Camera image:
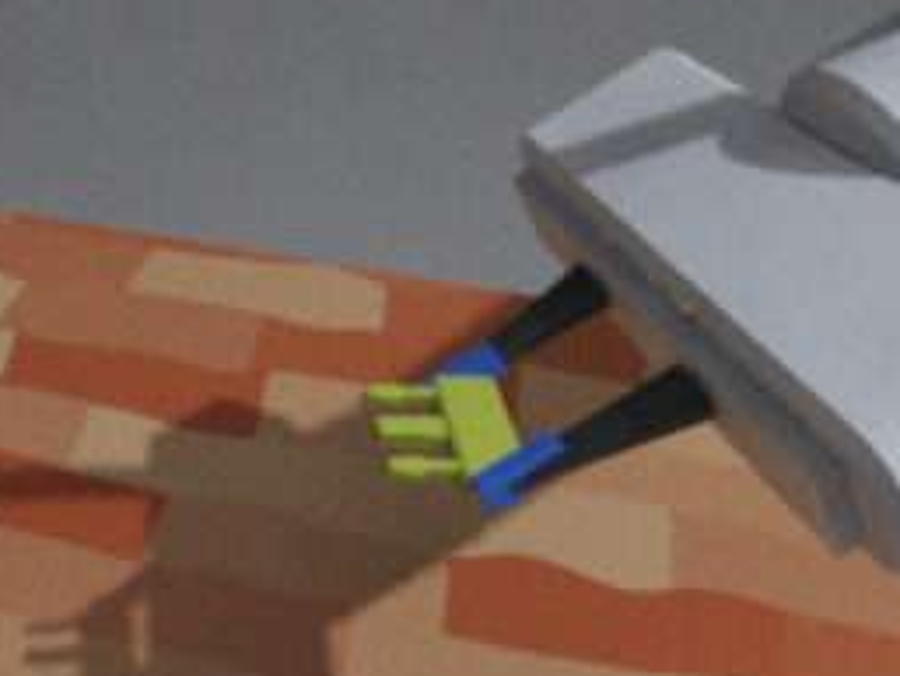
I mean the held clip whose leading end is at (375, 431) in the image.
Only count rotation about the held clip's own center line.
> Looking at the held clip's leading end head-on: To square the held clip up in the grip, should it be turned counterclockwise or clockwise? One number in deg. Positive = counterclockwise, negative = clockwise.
15
